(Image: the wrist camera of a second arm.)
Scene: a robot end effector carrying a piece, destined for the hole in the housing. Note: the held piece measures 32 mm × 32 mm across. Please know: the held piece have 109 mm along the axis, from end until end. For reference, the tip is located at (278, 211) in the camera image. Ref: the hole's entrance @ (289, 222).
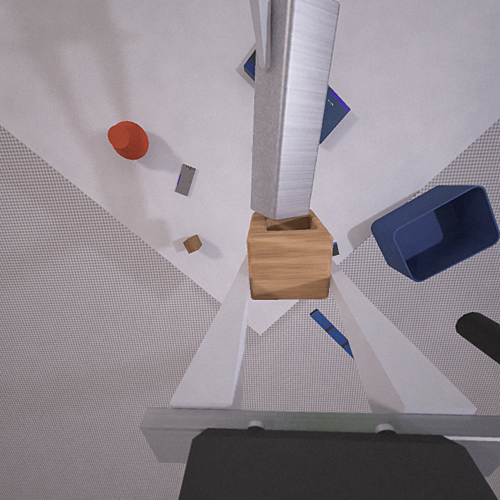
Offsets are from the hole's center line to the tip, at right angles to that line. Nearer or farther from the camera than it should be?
farther

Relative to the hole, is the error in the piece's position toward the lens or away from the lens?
Away from the lens

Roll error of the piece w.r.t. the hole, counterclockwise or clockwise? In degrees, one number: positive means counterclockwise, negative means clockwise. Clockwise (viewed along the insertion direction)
33

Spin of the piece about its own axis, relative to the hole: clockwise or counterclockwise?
counterclockwise
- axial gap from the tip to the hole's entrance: 4.2 mm

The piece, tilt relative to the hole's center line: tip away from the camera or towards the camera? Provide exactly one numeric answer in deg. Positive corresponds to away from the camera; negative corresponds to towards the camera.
2

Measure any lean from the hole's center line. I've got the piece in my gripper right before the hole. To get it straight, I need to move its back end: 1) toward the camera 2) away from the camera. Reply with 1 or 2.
2
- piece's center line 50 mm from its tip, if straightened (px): (277, 134)
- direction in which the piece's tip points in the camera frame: [-0.03, 0.90, 0.44]
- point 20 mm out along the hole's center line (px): (290, 192)

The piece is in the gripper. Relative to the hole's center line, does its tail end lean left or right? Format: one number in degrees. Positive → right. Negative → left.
6

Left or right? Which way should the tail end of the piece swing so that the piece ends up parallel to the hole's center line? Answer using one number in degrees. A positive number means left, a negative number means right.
6
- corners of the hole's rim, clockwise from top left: (266, 216), (310, 214), (319, 228), (266, 230)
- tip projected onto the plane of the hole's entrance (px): (278, 217)
